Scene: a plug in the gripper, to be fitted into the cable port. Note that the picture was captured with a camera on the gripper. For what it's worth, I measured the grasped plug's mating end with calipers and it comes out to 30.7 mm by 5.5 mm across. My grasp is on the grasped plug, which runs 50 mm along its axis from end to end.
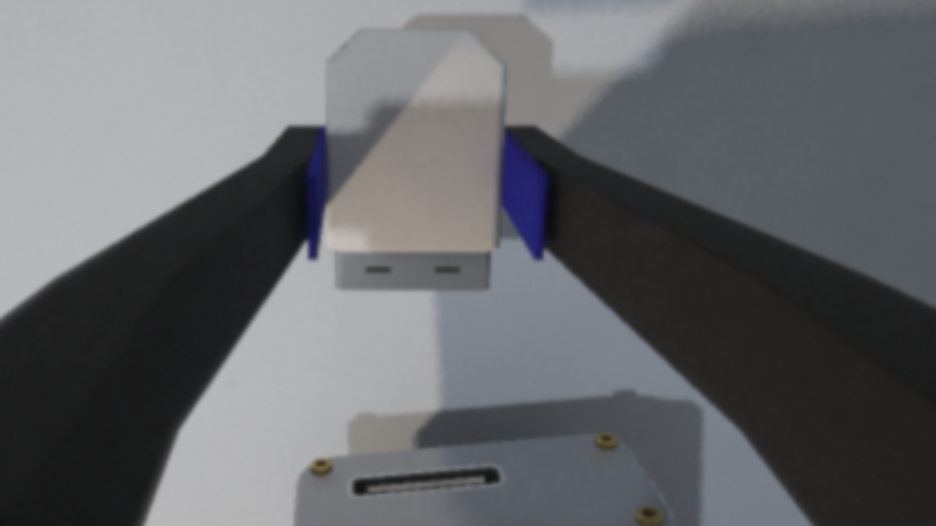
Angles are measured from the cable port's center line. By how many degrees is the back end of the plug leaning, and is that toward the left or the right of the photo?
5°, toward the right.
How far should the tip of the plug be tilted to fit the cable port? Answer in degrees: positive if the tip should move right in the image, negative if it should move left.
+5°
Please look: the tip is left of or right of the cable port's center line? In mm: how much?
0 mm
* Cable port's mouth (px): (425, 481)
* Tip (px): (411, 285)
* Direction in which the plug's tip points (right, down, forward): [0.00, 0.98, 0.21]
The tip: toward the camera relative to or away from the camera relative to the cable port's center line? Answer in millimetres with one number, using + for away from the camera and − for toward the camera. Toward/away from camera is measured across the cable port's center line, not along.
0
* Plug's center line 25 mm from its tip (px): (413, 163)
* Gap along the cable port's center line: 44 mm
